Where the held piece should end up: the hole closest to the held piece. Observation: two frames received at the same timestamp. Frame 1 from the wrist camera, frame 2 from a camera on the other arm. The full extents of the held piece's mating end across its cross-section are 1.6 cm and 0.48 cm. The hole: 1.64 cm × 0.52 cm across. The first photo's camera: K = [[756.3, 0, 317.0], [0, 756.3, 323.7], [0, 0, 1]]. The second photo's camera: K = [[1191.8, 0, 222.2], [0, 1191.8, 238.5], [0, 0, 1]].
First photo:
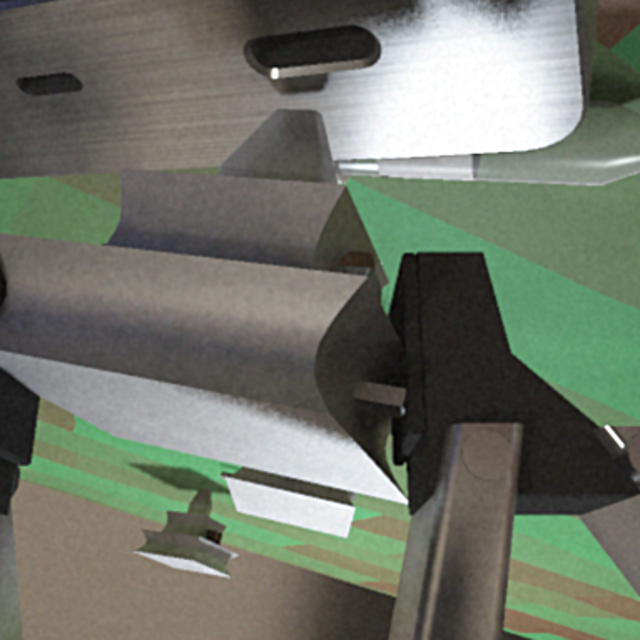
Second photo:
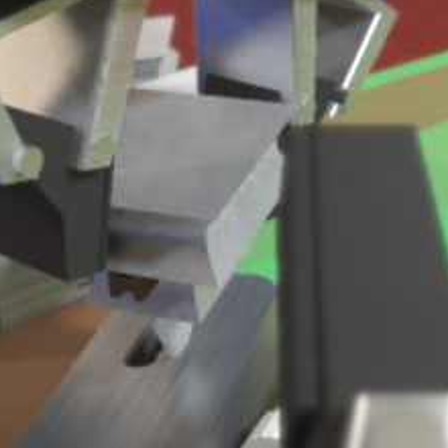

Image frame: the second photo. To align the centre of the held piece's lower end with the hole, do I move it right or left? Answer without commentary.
Left
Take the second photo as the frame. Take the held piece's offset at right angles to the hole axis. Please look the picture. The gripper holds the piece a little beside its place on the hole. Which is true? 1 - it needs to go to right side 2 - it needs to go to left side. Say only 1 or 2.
2
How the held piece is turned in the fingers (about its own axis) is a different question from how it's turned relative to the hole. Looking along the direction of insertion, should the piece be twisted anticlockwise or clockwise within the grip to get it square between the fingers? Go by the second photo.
clockwise
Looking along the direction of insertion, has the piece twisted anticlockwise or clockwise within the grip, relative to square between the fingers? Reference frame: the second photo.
anticlockwise
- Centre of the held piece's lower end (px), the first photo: [298, 114]
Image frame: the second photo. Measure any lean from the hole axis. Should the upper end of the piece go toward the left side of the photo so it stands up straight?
Yes
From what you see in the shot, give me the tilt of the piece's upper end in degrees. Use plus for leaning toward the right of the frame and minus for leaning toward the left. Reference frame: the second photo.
3°
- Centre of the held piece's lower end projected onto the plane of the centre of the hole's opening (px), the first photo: [302, 102]
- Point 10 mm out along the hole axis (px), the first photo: [290, 115]
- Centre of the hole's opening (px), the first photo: [310, 52]
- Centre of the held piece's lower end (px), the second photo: [179, 347]
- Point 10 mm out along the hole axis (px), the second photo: [143, 299]
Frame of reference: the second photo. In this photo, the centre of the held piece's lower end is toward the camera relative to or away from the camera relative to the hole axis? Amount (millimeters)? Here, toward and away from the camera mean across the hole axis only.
Toward, 6.9 mm
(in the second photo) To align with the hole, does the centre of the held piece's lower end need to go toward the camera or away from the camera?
Away
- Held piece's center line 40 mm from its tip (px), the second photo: [162, 161]
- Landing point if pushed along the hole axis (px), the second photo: [180, 356]
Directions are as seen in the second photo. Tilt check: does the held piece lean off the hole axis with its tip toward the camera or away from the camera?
Away
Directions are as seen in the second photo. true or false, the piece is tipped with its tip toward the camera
false
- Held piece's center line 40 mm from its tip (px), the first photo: [200, 403]
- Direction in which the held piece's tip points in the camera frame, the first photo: [0.27, -0.90, 0.33]
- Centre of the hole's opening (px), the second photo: [149, 343]
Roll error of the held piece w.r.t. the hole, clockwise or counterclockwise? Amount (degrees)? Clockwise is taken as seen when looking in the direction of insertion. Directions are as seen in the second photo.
Clockwise, 5°
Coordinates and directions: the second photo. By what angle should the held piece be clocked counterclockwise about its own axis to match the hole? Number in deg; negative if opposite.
5
